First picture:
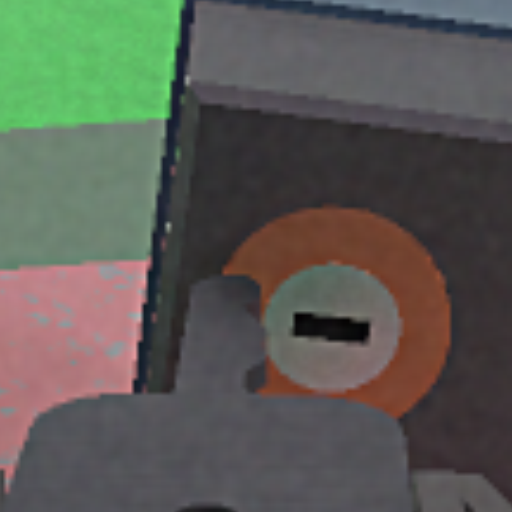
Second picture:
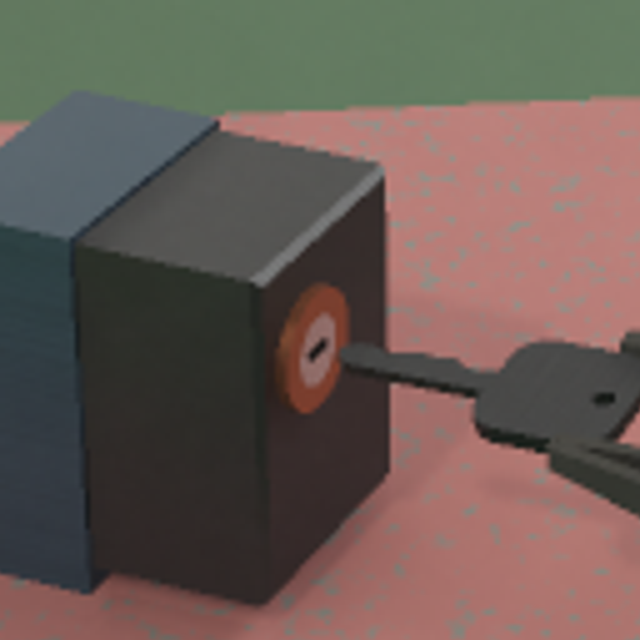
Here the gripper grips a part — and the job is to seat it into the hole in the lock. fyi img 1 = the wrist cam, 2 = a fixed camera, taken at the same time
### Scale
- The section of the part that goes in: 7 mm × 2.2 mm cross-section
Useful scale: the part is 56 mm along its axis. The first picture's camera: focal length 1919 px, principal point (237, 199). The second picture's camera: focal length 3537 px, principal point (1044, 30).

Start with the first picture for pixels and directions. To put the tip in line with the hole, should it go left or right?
right
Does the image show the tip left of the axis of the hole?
yes
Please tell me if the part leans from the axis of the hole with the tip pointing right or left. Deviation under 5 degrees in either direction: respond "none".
none
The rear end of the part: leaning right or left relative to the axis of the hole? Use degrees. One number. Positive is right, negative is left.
-1
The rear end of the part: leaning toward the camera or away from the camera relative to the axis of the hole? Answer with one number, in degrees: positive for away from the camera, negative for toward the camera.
-3
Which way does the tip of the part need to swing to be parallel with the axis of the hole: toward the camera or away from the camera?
toward
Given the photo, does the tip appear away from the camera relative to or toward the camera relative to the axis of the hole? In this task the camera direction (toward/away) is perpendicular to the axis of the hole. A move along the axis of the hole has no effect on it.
toward
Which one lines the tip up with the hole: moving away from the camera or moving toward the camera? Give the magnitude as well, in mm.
away, 8.6 mm
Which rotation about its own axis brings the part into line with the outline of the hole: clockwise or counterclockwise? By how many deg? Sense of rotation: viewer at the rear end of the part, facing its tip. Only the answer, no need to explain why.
clockwise, 7 degrees
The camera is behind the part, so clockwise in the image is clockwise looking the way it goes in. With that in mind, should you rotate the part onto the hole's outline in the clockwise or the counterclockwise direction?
Rotate it in the clockwise direction.
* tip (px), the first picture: (234, 286)
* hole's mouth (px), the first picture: (331, 328)
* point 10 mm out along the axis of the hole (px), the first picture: (336, 371)
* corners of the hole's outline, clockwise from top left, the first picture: (295, 311), (371, 321), (367, 345), (291, 335)
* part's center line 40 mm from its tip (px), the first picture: (214, 471)
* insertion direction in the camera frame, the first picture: [0.00, -0.32, 0.95]
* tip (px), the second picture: (340, 353)
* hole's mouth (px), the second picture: (318, 350)
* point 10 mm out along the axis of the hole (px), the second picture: (369, 361)
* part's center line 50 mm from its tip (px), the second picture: (601, 405)
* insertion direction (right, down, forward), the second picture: [-0.95, -0.18, 0.25]
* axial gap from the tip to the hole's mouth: 9.9 mm
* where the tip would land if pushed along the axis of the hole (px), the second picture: (289, 342)
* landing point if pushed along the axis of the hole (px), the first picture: (235, 247)
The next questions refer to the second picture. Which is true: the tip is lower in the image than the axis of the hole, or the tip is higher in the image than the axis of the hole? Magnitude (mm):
higher, 0.2 mm
